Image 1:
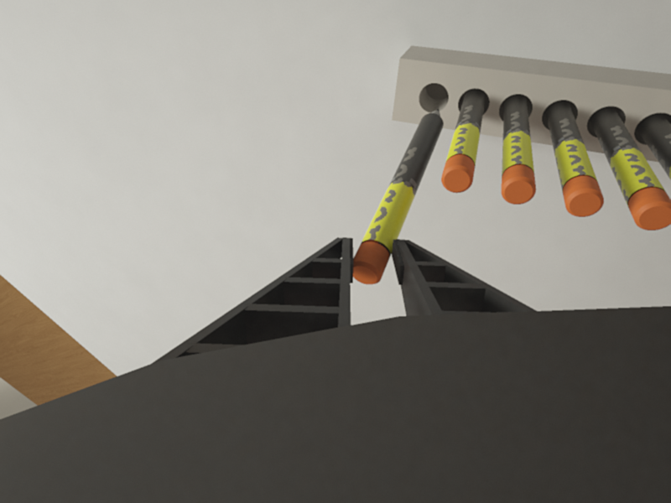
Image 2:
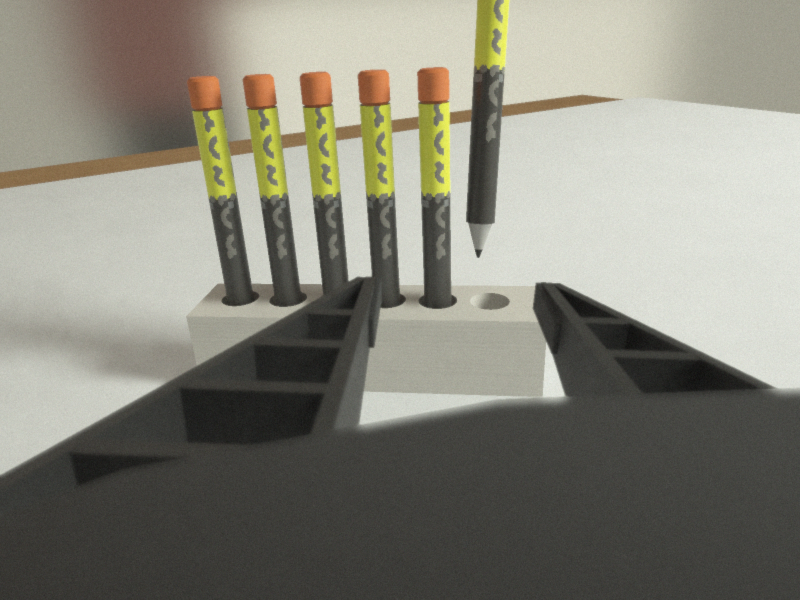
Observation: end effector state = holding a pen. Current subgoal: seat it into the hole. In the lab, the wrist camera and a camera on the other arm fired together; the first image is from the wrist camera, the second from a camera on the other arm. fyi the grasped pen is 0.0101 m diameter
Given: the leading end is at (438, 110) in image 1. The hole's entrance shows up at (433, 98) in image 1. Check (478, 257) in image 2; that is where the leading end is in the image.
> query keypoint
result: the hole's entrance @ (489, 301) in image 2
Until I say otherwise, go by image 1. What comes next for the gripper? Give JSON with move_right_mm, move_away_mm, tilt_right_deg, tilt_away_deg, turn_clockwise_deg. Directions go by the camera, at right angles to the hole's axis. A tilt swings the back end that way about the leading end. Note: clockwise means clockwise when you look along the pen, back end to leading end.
{"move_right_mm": -4.2, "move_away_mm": 1.4, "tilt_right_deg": 0, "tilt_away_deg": -10, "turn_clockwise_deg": 0}
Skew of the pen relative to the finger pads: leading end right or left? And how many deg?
right, 20°
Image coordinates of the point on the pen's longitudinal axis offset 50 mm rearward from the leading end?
(409, 173)
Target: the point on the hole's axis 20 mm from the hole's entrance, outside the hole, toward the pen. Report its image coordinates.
(427, 111)
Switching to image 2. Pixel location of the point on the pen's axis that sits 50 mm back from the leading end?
(486, 110)
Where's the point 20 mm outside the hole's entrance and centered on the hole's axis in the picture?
(490, 249)
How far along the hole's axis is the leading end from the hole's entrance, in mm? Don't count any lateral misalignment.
17 mm
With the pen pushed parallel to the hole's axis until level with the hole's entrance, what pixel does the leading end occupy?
(477, 301)
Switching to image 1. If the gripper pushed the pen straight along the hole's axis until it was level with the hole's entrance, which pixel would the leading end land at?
(442, 98)
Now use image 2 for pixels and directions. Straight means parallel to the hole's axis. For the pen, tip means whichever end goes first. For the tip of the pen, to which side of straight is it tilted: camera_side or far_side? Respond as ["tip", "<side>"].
["tip", "camera_side"]
